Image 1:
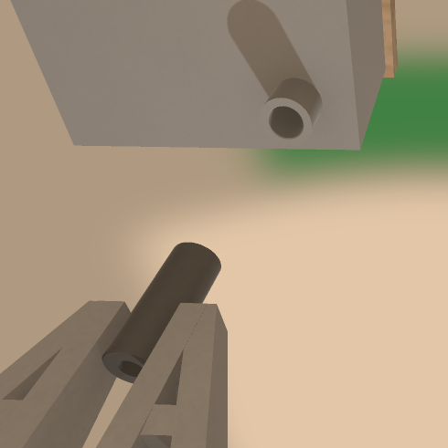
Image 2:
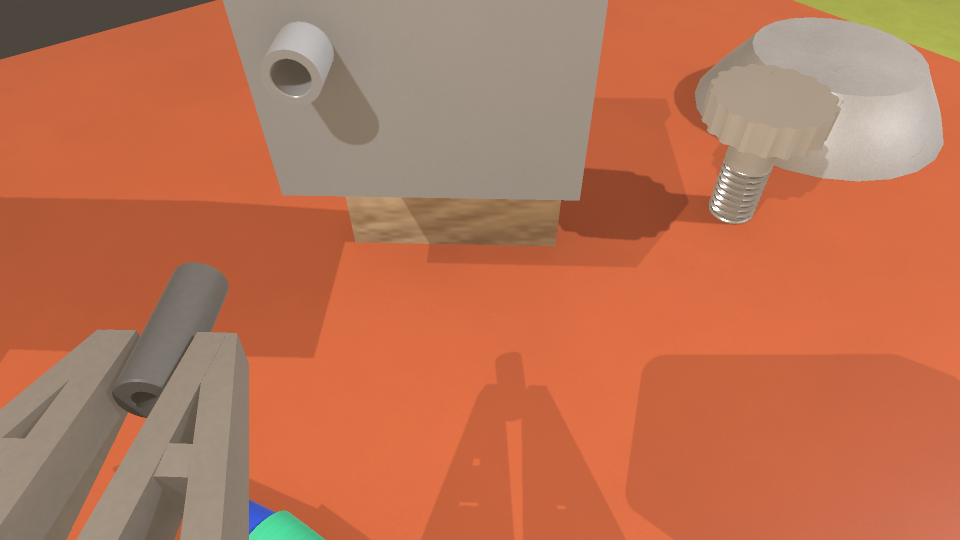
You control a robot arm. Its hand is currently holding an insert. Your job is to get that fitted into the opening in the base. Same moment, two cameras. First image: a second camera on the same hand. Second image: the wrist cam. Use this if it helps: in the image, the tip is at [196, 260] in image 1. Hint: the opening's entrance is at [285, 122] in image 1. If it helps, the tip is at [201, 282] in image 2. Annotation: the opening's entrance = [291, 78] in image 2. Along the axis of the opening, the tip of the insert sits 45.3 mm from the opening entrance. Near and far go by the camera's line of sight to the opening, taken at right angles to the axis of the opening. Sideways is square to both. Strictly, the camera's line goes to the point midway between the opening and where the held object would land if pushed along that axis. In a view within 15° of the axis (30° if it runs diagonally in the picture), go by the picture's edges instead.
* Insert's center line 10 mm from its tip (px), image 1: [162, 317]
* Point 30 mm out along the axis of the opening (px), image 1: [236, 206]
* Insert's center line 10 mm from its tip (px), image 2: [172, 345]
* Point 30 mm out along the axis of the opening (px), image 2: [236, 191]
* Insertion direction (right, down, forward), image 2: [0.04, -0.73, 0.69]
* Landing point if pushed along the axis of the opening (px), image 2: [293, 86]
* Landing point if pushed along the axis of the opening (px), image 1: [284, 115]

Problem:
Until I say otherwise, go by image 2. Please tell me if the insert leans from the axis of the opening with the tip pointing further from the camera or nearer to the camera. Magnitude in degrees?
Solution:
6 degrees further

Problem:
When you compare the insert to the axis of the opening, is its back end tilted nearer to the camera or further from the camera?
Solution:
Nearer

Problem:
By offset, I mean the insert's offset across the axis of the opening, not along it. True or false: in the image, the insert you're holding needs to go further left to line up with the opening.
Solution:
True

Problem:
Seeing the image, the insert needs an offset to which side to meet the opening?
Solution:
The left

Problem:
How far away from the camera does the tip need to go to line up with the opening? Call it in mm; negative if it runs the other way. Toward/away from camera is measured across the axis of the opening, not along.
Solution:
-1.3

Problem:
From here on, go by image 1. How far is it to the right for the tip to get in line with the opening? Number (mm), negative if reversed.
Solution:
0.9

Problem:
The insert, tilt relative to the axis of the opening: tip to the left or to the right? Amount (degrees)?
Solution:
0 degrees
